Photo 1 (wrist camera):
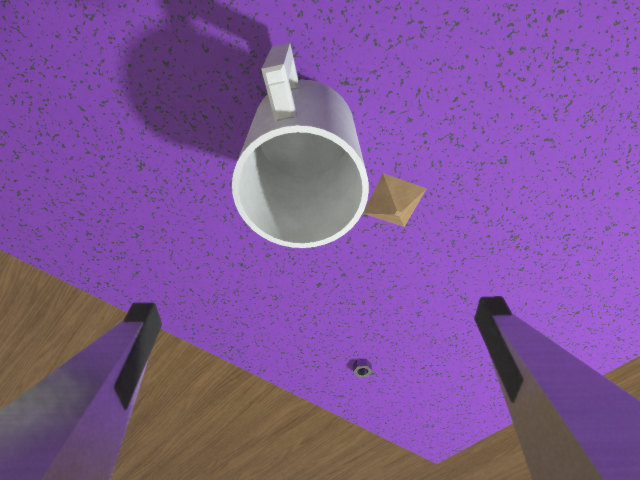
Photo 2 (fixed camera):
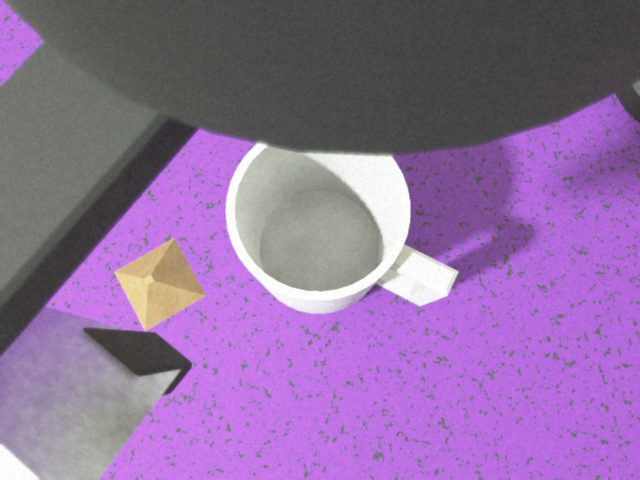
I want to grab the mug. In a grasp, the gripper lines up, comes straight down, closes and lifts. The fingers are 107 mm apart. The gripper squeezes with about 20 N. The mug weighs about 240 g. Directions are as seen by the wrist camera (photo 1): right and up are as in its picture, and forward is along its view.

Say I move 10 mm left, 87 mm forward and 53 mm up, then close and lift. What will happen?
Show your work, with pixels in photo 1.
Open fingertips: (202, 188) and (397, 185)
Their height above the table: 107 mm
Way in: clear.
Between the pads: nothing. They close 7 mm short of it.
Answer: The fingers miss it, and close on air.
